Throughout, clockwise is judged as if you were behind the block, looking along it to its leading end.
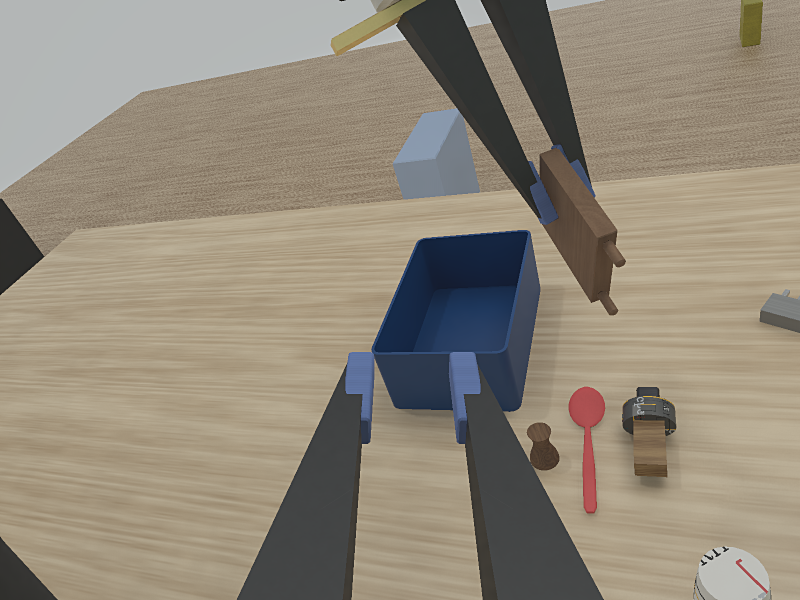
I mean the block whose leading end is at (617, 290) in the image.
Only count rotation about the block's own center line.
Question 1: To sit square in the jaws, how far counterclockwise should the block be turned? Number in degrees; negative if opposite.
-5.8
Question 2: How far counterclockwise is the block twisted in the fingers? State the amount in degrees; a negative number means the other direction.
5.8
